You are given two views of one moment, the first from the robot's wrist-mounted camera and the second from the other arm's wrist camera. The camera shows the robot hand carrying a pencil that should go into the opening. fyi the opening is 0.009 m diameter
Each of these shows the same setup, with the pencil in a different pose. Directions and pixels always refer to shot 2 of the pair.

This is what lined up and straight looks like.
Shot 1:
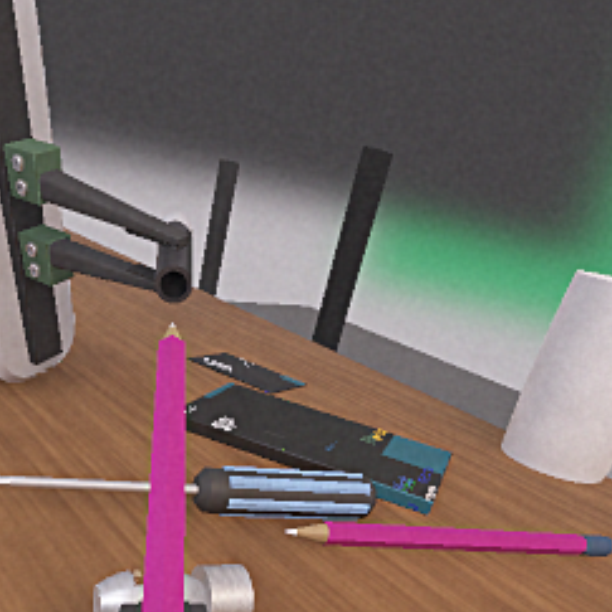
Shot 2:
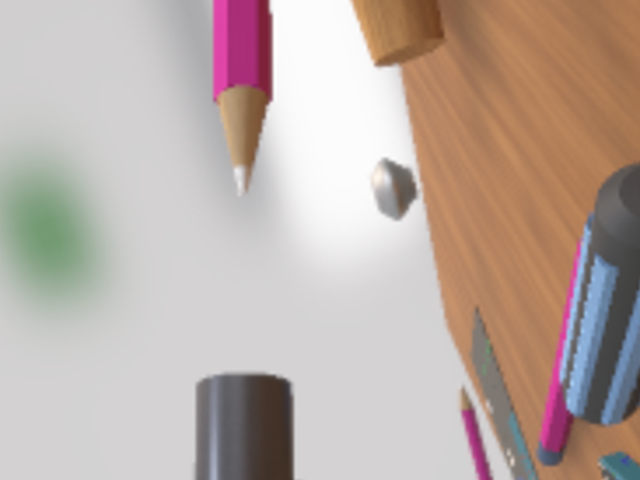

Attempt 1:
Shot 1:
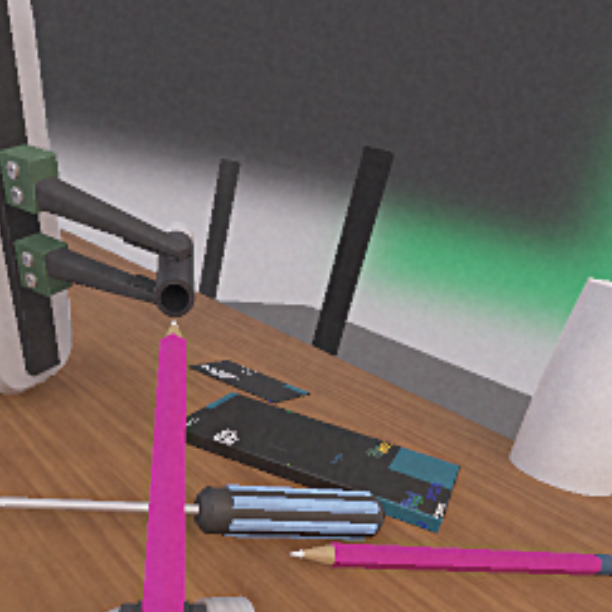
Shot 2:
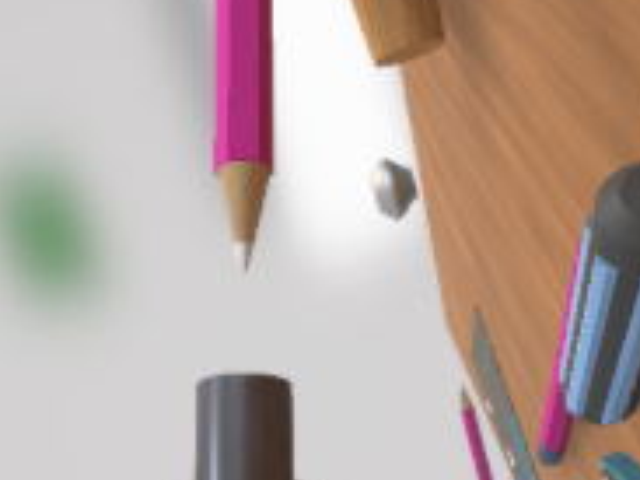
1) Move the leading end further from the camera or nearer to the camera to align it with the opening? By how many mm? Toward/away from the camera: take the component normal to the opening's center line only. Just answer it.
0.0 mm
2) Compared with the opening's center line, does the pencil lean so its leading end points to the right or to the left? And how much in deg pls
left, 0.2°
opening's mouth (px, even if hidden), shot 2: (244, 386)
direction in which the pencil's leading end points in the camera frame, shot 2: [0.01, 0.97, -0.25]
